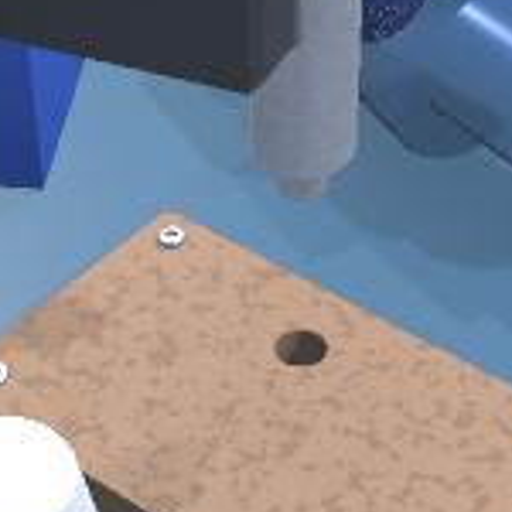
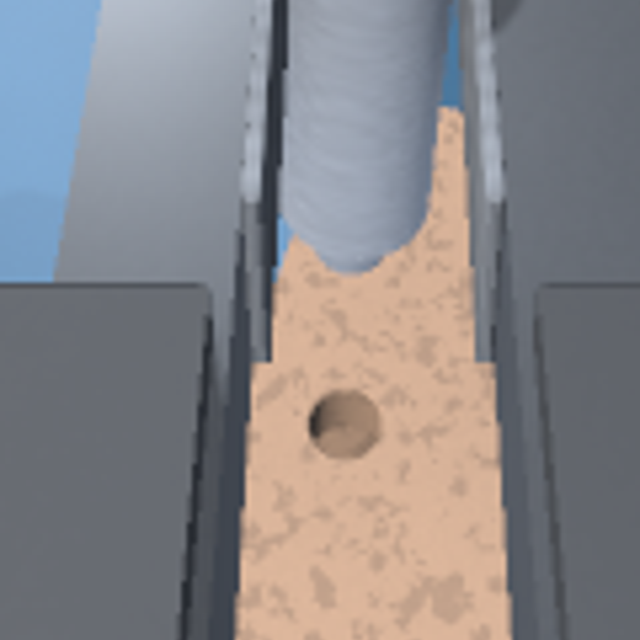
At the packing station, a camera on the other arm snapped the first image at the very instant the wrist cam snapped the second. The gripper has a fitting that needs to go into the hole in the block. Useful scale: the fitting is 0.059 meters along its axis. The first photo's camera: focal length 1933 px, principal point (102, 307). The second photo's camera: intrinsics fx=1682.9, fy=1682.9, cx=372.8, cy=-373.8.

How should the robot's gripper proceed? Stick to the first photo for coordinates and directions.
Swing the fitting's top 2° further from the camera, pivoting on its tip. Then guide it straight in.
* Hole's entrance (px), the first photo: (301, 347)
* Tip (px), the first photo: (301, 185)
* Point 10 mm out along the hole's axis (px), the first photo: (301, 295)
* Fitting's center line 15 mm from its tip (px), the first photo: (303, 96)
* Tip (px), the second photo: (350, 245)
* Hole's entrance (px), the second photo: (345, 423)
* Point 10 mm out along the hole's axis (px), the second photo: (347, 366)
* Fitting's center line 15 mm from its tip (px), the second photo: (358, 136)
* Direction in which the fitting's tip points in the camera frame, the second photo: [-0.06, 0.84, 0.53]
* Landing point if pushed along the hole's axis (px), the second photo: (345, 423)
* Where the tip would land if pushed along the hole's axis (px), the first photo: (301, 347)
